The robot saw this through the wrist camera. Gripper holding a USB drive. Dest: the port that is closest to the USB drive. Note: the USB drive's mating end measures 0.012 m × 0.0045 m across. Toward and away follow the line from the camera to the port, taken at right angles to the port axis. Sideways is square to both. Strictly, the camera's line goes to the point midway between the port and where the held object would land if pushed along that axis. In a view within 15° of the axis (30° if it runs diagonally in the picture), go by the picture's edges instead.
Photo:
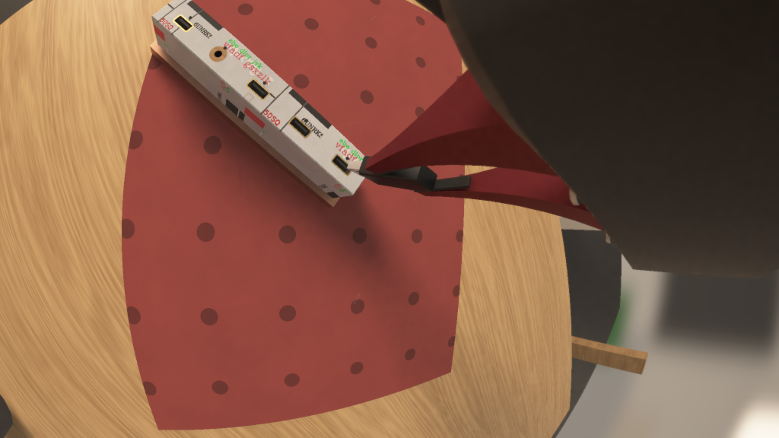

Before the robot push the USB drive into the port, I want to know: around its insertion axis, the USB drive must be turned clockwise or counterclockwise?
Clockwise
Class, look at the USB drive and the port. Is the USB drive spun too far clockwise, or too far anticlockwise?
anticlockwise
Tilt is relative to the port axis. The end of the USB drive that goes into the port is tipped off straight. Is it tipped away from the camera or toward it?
toward
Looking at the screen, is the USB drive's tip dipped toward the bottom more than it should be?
No
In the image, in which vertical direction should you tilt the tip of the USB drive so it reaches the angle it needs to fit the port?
Down
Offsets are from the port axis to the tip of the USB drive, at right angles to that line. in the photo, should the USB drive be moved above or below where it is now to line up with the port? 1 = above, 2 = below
1
